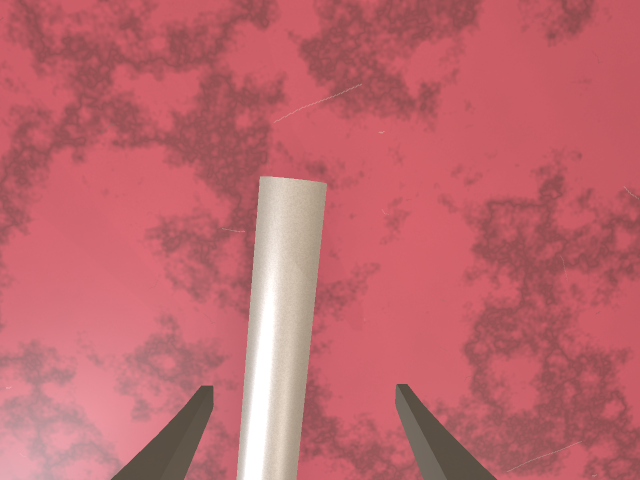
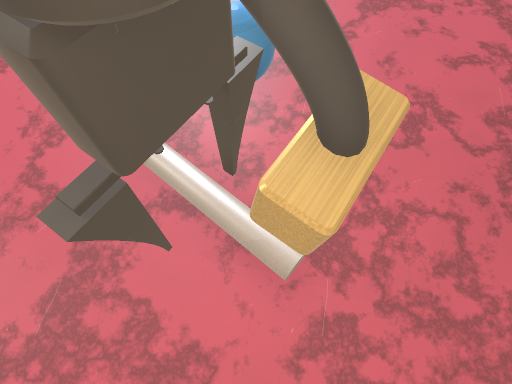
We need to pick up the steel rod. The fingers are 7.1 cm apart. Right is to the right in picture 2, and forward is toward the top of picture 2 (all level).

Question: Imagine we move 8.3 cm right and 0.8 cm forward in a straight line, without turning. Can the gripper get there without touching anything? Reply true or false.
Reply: false
